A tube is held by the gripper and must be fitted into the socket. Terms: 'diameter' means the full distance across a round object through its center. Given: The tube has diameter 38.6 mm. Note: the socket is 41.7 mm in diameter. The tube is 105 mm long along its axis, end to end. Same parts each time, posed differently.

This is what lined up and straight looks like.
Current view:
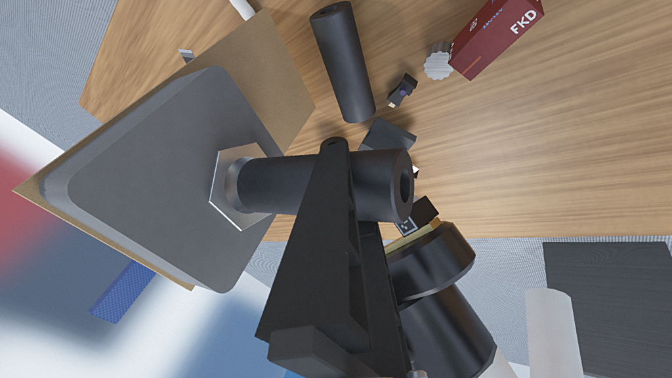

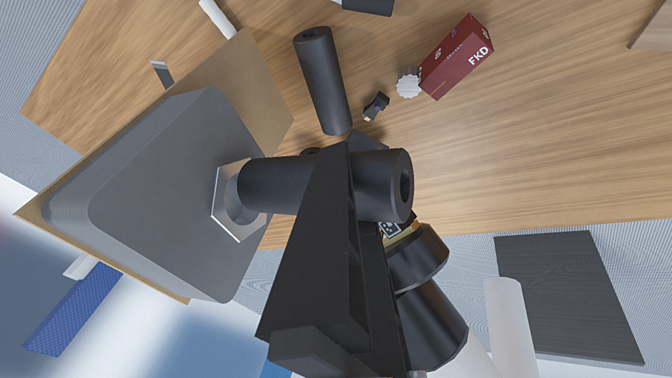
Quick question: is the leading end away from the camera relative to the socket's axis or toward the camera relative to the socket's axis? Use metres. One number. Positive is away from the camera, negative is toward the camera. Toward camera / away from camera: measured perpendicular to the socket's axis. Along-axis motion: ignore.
-0.0080

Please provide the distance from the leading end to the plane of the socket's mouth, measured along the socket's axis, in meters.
0.0205 m

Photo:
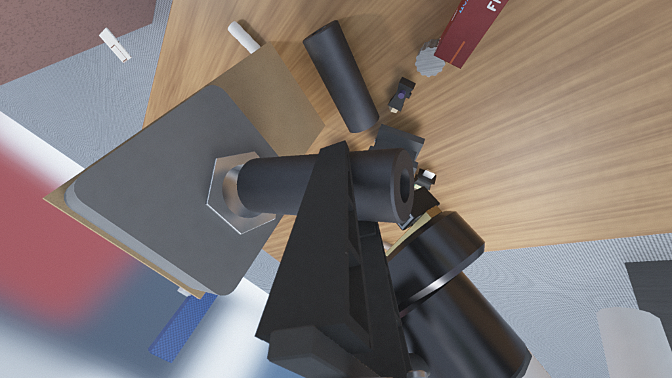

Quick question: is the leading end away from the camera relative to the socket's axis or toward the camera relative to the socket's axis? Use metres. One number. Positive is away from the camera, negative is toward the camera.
-0.0035

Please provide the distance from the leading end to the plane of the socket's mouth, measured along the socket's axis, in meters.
0.0203 m

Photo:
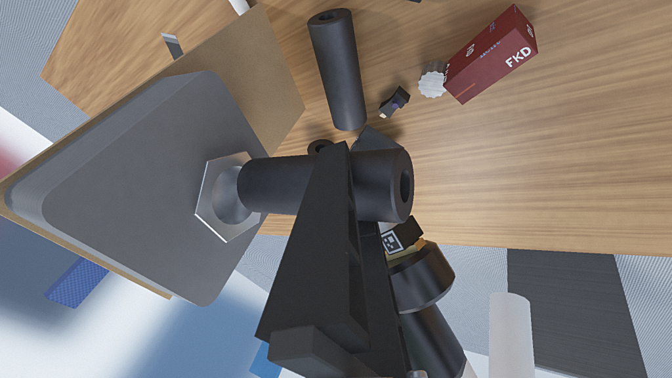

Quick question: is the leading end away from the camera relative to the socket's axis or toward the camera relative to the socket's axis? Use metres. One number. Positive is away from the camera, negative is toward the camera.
0.0066

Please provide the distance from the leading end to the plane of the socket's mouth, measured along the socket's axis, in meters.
0.0134 m

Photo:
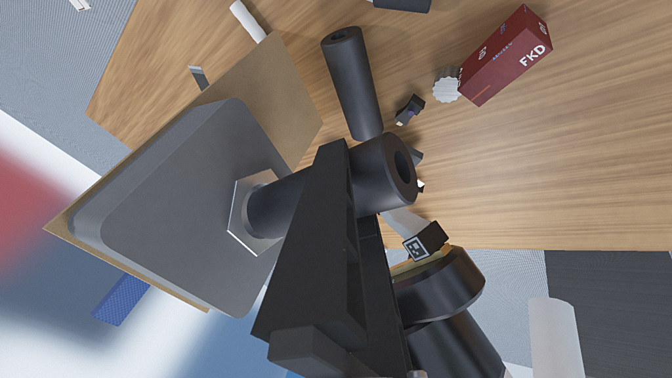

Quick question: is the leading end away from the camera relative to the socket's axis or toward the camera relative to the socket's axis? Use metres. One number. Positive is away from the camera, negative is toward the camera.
-0.0025

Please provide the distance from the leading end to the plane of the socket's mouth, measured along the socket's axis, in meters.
0.0085 m

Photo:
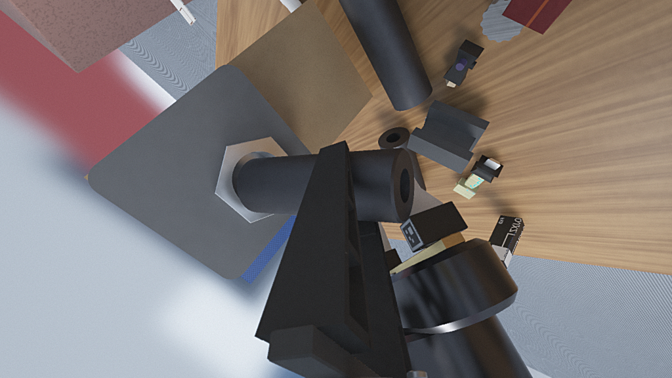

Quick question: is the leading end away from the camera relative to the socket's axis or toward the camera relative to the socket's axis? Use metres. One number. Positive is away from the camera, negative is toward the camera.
-0.0038

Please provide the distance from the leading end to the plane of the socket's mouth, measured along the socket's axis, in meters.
0.0087 m

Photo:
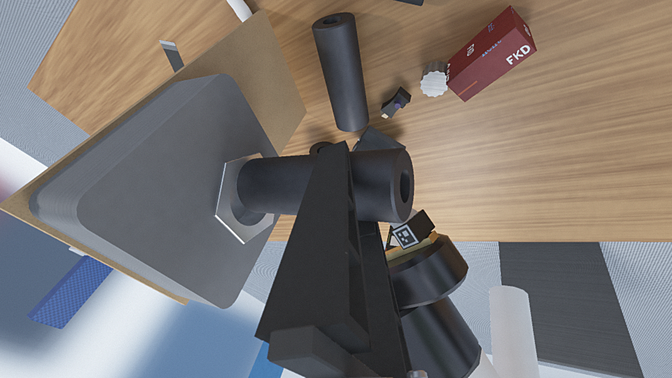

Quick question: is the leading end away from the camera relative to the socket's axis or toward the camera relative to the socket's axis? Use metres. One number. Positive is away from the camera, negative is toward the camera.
0.0009

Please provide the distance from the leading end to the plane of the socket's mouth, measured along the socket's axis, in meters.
0.0049 m

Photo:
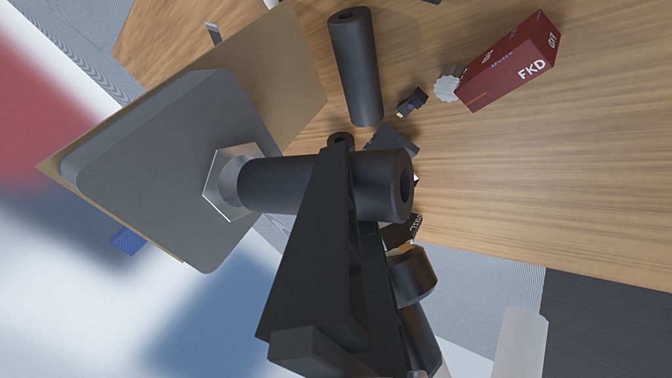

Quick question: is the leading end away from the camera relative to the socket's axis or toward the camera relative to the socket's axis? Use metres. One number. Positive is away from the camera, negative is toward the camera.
-0.0073

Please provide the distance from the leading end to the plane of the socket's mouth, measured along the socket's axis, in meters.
0.0284 m
